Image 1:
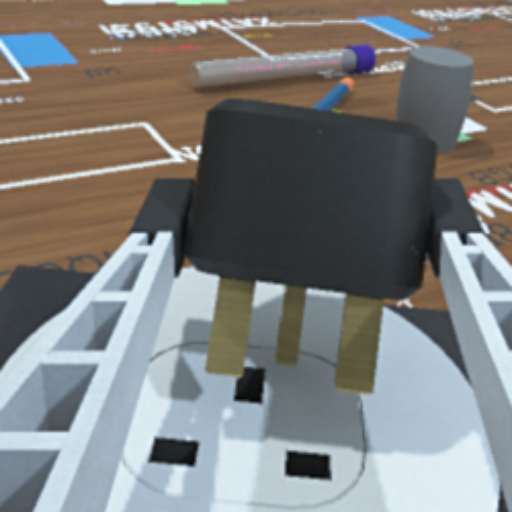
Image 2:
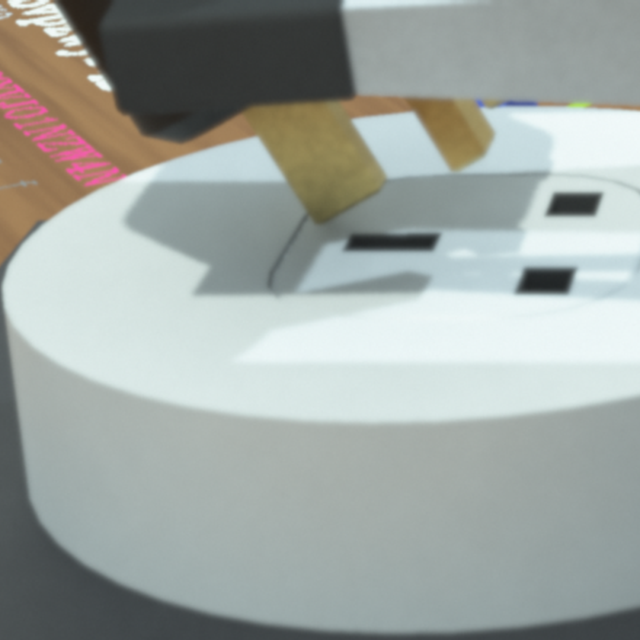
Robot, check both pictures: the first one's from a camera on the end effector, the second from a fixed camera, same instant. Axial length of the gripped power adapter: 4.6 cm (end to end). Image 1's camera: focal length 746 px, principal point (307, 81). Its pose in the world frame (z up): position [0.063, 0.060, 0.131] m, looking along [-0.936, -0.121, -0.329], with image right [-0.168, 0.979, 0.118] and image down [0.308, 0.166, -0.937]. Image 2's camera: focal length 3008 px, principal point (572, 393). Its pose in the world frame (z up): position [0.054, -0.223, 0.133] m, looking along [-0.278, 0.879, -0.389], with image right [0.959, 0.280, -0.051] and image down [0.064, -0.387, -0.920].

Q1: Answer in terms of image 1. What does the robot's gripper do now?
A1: Swing the gripped power adapter's back end 29° to the near side, pivoting on its tip. Move the gripped power adapter 6 mm left and 6 mm to the near side. Then slide it straight in.
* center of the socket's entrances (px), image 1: (246, 414)
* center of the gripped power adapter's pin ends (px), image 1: (286, 369)
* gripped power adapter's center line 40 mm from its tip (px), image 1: (316, 150)
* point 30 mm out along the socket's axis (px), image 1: (263, 268)
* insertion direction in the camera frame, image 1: [-0.12, 0.94, 0.33]
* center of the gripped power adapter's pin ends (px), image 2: (414, 169)
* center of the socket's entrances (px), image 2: (466, 241)
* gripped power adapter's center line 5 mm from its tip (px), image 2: (388, 127)
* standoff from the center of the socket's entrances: 6 mm
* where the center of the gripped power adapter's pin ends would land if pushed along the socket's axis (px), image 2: (418, 220)
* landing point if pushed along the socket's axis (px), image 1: (283, 394)
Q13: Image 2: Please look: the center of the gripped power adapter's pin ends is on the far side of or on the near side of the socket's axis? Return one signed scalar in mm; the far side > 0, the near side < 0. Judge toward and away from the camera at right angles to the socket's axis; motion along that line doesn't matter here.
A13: +7
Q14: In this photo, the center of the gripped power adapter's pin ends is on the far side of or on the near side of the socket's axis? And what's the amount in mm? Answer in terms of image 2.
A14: far side, 7 mm
